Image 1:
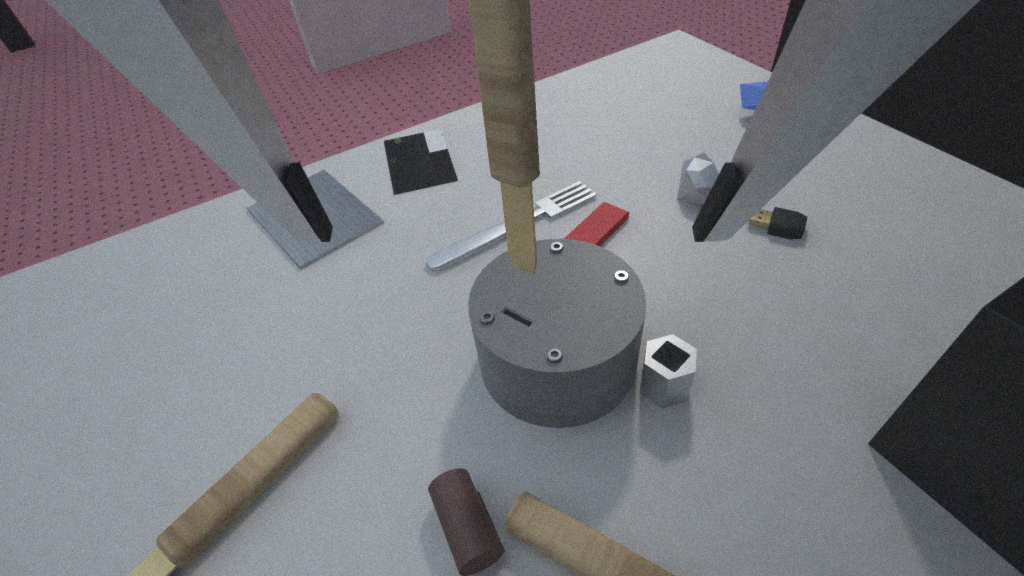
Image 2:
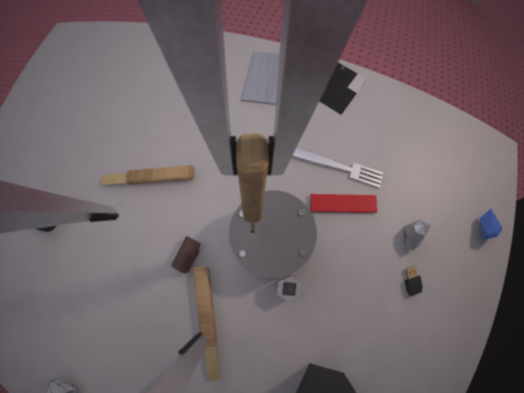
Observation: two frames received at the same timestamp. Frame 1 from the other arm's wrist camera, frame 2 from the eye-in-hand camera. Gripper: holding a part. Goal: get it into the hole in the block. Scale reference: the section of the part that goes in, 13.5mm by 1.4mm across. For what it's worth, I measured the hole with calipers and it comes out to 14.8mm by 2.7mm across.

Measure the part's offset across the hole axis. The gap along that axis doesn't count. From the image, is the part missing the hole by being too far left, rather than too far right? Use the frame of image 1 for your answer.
No
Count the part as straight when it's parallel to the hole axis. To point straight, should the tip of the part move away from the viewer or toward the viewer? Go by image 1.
away
